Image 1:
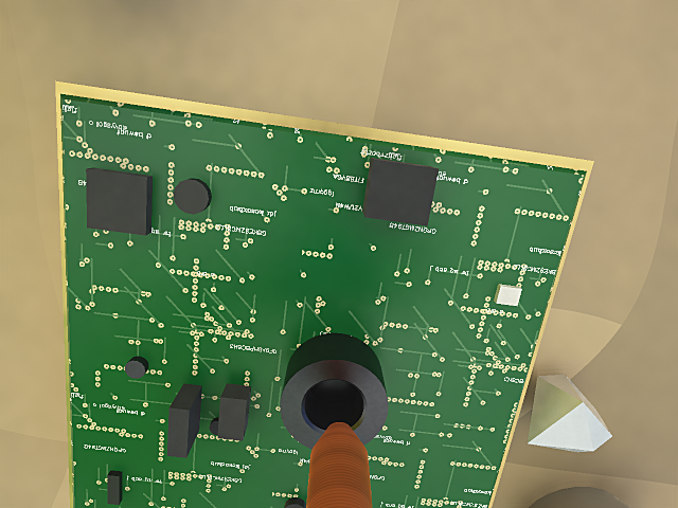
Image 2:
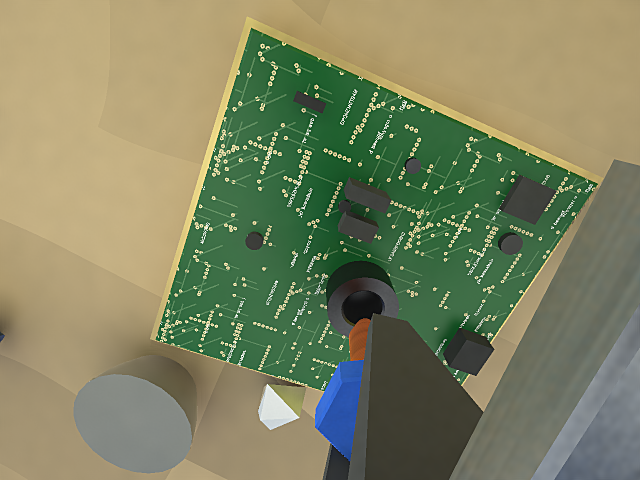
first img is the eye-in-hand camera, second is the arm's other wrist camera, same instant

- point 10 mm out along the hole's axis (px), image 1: [334, 447]
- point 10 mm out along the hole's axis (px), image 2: [367, 331]
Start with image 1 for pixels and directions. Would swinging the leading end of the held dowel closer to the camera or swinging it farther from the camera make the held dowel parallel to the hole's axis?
farther
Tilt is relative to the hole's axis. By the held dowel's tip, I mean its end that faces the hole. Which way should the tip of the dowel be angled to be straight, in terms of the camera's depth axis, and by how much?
Away from the camera, 2°
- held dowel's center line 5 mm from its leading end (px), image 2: [366, 337]
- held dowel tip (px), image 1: [339, 433]
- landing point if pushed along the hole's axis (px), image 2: [361, 311]
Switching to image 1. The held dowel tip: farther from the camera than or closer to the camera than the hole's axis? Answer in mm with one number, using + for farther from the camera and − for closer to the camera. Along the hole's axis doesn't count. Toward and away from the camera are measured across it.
+0.1
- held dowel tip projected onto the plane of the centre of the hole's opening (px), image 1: [338, 408]
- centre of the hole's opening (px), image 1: [334, 408]
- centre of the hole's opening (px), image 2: [363, 309]
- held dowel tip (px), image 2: [364, 325]
